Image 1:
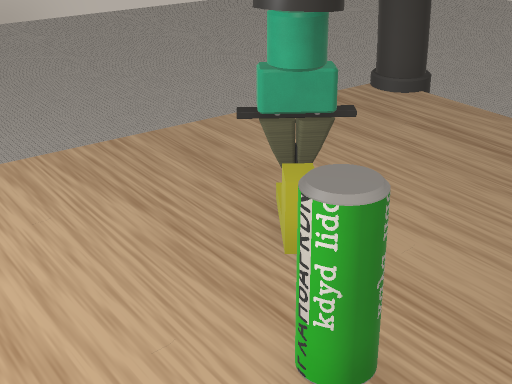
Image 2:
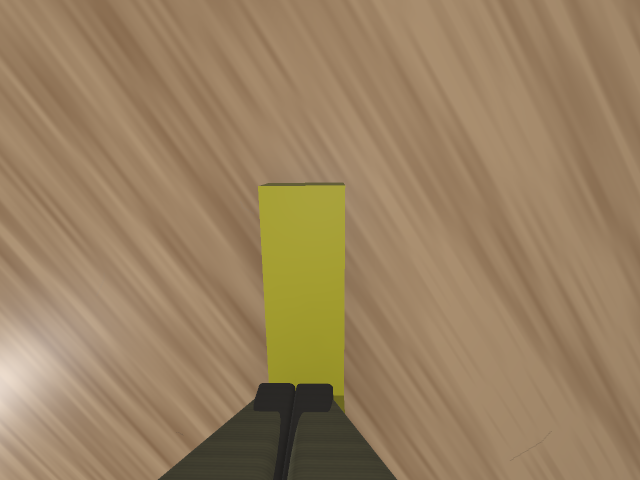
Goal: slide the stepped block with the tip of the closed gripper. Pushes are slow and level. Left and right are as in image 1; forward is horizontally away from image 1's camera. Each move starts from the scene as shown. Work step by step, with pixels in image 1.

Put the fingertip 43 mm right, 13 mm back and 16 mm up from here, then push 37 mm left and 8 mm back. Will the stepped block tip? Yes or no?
Center of mass: [296, 207]
Path: [345, 165] to [303, 168]
The push is 62 mm up, and the edge of the base is 14 mm past the center of mass.
Tipping takes table friction over about 0.2, and most tables have more.
Answer: Yes

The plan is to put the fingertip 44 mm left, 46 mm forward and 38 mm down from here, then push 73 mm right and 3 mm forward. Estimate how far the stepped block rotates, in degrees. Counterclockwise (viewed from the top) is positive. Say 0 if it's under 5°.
Center of mass: [296, 207]
Path: [246, 193] to [321, 192]
Looking along the push, its line passes 70 mm left of the center of mass.
Pushing on the left turns it clockwise.
Answer: -36

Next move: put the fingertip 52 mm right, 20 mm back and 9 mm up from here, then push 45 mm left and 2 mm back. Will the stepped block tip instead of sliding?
Center of mass: [296, 207]
Path: [356, 175] to [304, 176]
The push is 55 mm up, and the edge of the base is 13 mm past the center of mass.
Tipping takes table friction over about 0.2, and most tables have more.
Answer: Yes.
